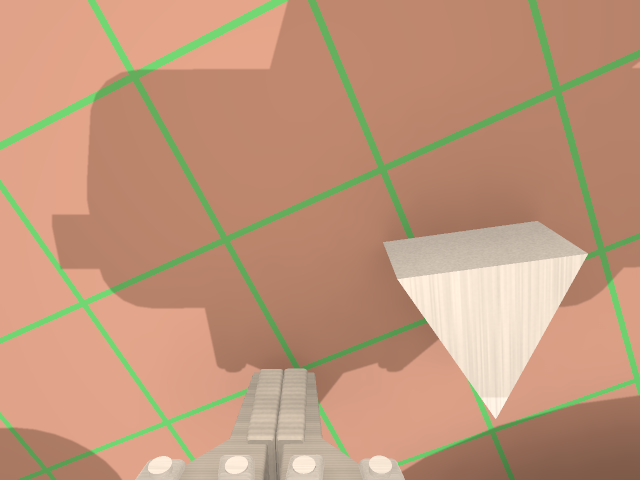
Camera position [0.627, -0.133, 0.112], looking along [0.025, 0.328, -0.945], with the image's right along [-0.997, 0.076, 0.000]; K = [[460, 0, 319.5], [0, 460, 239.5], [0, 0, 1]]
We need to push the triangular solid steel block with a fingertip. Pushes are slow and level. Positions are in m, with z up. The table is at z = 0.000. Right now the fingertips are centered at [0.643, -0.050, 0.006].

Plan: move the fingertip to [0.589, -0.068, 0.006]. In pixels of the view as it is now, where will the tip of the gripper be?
[482, 330]

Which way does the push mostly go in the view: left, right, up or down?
right

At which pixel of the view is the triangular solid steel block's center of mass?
[476, 297]

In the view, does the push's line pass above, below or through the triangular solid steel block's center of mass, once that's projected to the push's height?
Below it

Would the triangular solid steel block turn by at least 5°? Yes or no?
Yes
